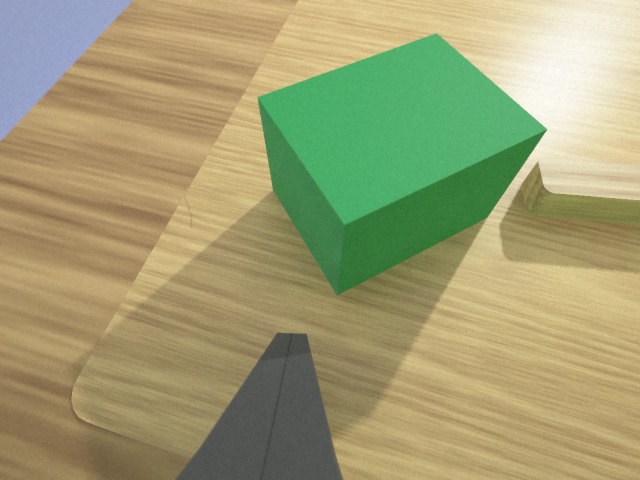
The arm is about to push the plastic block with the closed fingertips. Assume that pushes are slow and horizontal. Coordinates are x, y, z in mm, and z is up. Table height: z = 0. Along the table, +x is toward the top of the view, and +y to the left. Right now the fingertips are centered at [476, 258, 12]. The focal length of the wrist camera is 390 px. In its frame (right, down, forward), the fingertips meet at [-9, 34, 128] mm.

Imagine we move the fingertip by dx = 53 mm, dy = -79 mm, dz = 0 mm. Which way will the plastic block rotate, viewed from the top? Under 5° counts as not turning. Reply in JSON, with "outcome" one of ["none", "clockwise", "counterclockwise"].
{"outcome": "none"}
